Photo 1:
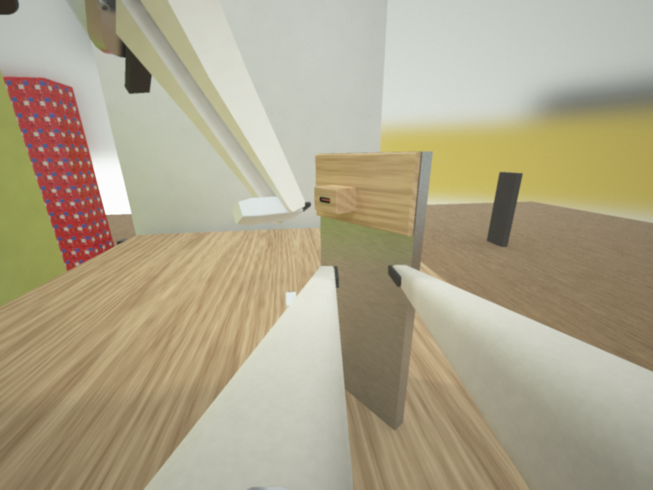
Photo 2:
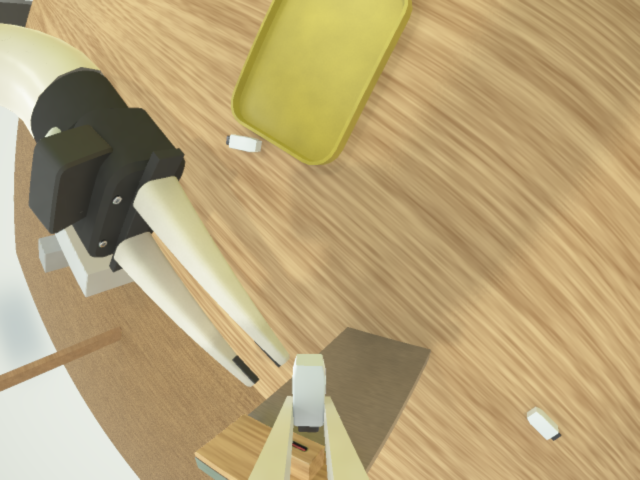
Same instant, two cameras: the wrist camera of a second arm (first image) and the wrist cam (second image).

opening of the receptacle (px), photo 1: [324, 200]
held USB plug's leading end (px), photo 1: [306, 206]
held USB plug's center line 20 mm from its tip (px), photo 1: [271, 210]
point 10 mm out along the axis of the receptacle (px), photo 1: [309, 202]
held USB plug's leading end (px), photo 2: [308, 430]
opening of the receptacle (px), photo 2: [298, 446]
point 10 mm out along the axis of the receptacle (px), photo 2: [298, 430]
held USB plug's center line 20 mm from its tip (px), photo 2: [308, 395]
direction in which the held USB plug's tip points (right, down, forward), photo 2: [-0.03, 0.96, 0.29]
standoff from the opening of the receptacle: 9.4 mm
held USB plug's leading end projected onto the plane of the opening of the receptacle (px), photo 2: [307, 445]
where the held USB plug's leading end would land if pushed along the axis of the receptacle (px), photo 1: [321, 204]

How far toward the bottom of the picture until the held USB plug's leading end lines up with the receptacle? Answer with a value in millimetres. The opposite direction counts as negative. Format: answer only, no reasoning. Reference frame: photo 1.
-2.1

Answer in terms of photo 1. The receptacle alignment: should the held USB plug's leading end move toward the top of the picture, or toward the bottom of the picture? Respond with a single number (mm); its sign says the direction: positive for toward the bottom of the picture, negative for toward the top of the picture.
-2.1

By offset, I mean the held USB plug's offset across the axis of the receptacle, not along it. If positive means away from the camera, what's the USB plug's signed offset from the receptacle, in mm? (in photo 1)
+3.4 mm

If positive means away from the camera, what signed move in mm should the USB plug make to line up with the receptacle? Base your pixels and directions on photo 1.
-3.4 mm

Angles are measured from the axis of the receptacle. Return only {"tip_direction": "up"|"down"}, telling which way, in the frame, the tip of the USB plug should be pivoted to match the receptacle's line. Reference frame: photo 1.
{"tip_direction": "up"}

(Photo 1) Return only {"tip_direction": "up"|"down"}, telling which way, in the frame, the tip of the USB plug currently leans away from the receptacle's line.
{"tip_direction": "down"}

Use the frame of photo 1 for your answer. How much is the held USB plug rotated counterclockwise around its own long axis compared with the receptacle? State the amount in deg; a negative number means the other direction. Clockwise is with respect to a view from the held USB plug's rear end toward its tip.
32

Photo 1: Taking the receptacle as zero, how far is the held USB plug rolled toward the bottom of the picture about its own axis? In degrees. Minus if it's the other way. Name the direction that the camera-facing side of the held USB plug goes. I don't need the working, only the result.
-32

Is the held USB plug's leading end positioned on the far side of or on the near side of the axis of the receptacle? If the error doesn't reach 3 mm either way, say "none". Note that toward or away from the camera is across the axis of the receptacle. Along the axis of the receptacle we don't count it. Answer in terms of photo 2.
none
